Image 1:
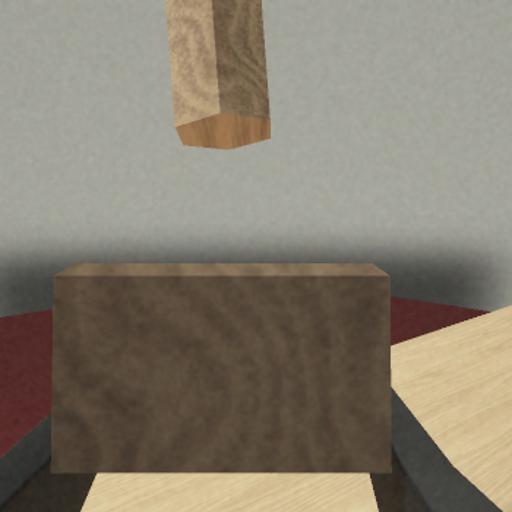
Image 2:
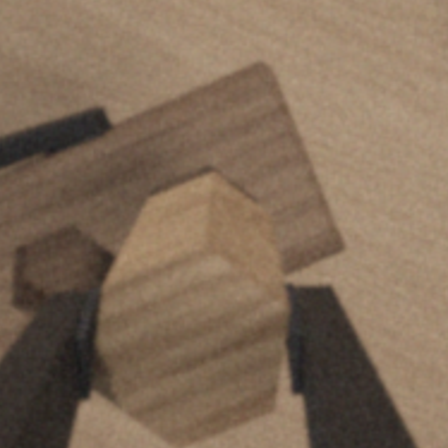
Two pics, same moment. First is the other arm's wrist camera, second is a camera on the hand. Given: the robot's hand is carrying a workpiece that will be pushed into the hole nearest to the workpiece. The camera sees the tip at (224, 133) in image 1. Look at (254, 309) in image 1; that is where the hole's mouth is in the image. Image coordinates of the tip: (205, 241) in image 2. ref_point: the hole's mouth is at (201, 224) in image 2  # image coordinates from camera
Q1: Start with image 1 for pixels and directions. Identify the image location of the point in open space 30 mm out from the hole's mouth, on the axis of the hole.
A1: (254, 195)

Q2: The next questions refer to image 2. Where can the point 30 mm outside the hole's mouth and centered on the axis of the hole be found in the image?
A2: (207, 256)

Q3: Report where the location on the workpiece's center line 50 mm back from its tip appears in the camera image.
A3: (195, 308)

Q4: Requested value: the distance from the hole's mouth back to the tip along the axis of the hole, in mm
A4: 47.6 mm

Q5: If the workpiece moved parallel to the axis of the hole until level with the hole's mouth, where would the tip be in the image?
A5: (196, 192)

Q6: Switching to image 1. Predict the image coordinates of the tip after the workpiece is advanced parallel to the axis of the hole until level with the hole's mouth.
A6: (224, 310)

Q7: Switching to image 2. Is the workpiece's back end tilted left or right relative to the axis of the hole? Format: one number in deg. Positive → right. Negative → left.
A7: -4

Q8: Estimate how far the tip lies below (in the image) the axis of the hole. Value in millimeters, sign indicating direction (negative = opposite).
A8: -8.1

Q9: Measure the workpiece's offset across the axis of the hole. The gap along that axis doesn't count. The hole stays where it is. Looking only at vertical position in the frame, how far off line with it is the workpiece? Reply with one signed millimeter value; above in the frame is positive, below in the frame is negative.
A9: +8.1 mm

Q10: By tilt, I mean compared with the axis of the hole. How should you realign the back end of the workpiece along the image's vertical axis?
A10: Tilt it down

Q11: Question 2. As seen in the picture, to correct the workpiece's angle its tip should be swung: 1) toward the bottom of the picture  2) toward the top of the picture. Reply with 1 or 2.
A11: 2

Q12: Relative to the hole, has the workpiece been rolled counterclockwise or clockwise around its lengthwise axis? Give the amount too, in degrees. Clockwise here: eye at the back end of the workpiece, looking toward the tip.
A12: clockwise, 1 degree

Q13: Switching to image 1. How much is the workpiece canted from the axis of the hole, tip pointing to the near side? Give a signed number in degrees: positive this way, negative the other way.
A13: -3

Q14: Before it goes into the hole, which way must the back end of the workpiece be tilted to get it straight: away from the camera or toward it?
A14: The back end must be tilted 3° away from the camera.
